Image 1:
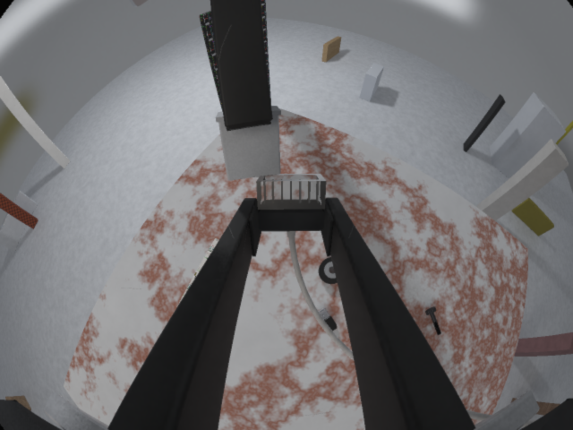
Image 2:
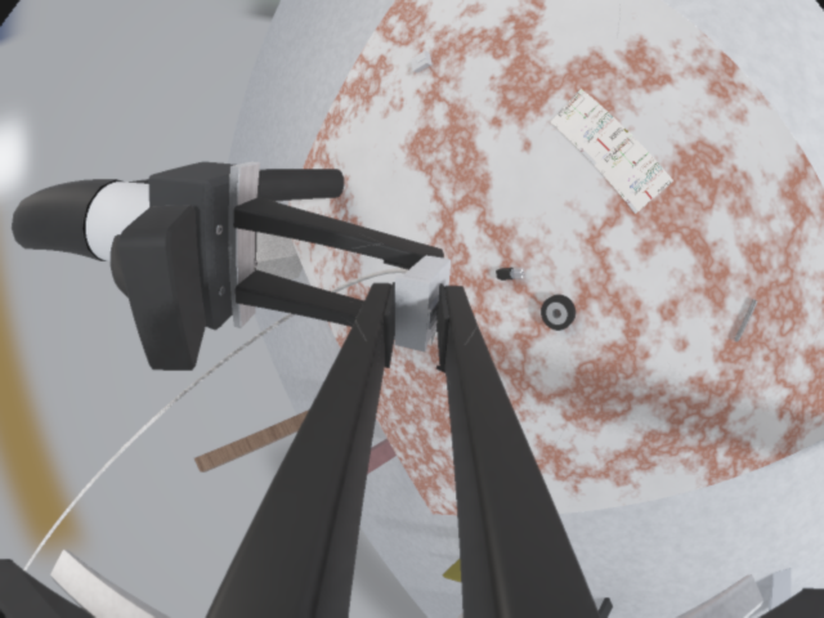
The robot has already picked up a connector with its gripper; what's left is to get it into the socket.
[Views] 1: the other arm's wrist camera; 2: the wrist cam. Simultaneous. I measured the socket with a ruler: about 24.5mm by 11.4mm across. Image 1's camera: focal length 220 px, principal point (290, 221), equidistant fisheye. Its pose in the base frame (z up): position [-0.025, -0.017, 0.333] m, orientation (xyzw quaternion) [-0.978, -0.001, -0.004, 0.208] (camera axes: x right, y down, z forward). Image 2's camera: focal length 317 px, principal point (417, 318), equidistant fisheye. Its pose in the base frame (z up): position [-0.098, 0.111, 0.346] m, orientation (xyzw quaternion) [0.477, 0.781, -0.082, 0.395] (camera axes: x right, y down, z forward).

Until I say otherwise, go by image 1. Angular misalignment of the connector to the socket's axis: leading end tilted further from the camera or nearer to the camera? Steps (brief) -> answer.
If it were straight, the connector would be seen about 80° from end-on
It's seen about 63° from end-on
Its rear end leans 80 - 63 = 17° nearer to the camera, so its leading end points further from the camera
Answer: Further

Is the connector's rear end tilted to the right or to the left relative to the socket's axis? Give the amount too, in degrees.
Left, 2°

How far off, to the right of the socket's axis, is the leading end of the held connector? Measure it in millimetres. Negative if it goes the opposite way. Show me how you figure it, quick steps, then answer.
Leading end at (253, 172), socket at (291, 177)
Gap along the axis ≈ 2.4 mm
Pushed straight in, it lands at (253, 177)
Its miss has a component of 37.2 px to the left
Scale that way ≈ 2.18 px/mm
Offset = 37.2 / 2.18 = 17.1 mm
Answer: -17.1

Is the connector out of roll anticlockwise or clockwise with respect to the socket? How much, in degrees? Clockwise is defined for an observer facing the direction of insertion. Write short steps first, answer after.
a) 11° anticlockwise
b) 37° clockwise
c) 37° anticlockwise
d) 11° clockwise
Across its leading end, its midline runs from (228, 175) to (279, 168)
Matched to the socket, that would run from (228, 173) to (279, 171)
So it's rolled about 11° anticlockwise
Answer: a

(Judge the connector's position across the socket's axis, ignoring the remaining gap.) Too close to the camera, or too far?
Too far.

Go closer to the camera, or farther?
Closer.
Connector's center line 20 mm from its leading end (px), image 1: (249, 130)
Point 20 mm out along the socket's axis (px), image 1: (290, 133)
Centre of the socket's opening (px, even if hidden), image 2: (421, 316)
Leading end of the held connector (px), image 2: (435, 285)
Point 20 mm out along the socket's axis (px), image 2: (420, 343)
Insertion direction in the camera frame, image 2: [0.04, -0.53, 0.84]
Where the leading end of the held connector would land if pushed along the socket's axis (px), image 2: (435, 282)
